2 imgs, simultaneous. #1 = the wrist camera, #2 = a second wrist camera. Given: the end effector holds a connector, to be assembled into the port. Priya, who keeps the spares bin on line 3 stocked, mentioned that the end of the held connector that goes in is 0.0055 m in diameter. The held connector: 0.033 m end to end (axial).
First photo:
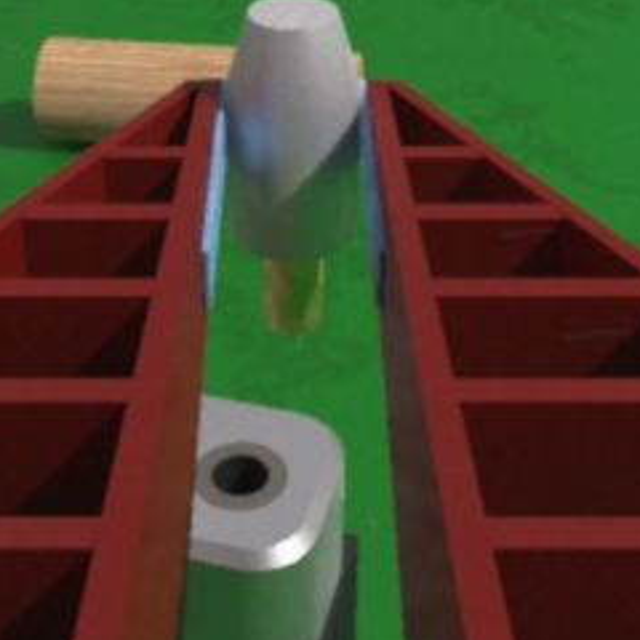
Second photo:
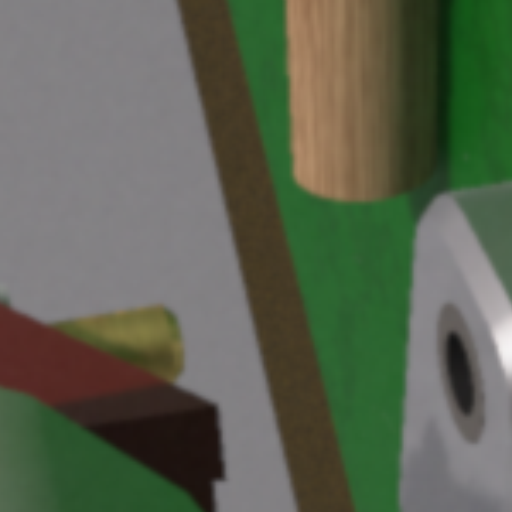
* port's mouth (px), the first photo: (240, 475)
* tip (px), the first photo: (293, 322)
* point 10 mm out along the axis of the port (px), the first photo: (238, 398)
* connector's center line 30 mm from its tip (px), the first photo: (293, 39)
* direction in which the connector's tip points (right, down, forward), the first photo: [0.00, 0.90, 0.44]
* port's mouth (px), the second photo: (460, 373)
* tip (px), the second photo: (179, 341)
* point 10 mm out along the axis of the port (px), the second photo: (313, 396)
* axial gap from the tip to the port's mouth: 1.86 cm
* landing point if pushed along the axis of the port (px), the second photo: (453, 296)
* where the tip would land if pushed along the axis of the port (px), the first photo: (293, 468)
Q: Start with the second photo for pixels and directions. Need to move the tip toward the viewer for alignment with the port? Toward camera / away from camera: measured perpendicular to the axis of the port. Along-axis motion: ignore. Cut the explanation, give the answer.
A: no
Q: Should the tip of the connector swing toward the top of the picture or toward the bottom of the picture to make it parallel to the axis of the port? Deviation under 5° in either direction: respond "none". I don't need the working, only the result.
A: none
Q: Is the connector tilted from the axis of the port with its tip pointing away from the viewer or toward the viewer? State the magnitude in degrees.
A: 0°
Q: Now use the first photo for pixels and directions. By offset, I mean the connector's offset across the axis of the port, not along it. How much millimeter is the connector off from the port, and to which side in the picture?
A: 5.4 mm to the right
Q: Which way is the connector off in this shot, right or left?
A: It's off to the right.
